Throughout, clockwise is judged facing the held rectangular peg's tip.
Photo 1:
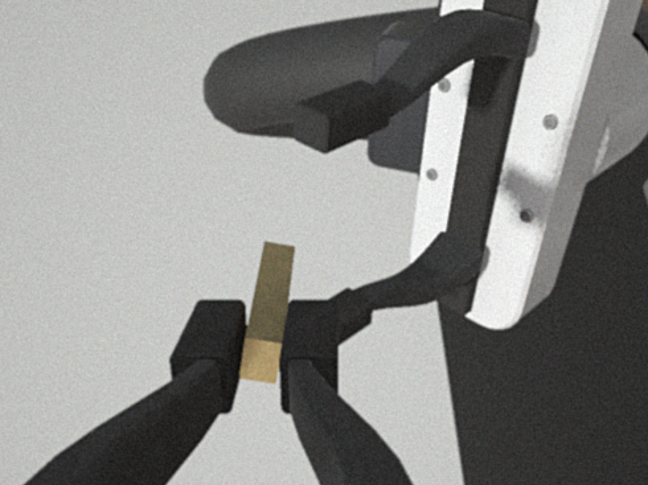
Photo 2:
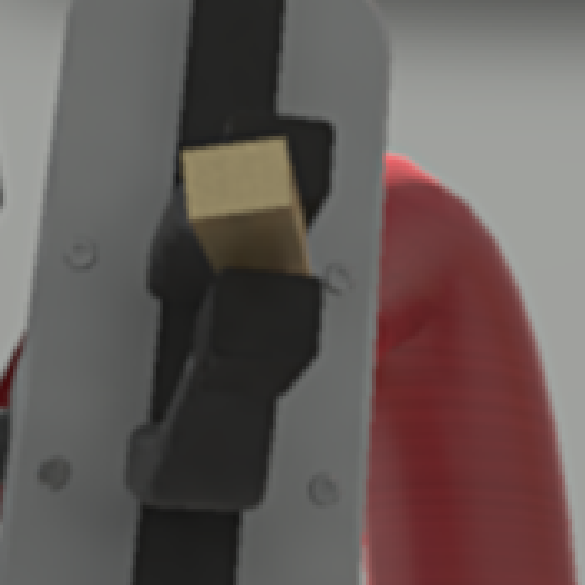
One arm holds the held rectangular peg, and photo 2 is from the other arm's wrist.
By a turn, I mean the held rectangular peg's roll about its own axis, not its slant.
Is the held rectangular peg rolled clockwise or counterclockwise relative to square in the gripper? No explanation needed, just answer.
Counterclockwise

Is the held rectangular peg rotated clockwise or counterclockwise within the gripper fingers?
Counterclockwise

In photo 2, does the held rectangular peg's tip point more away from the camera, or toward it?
Toward
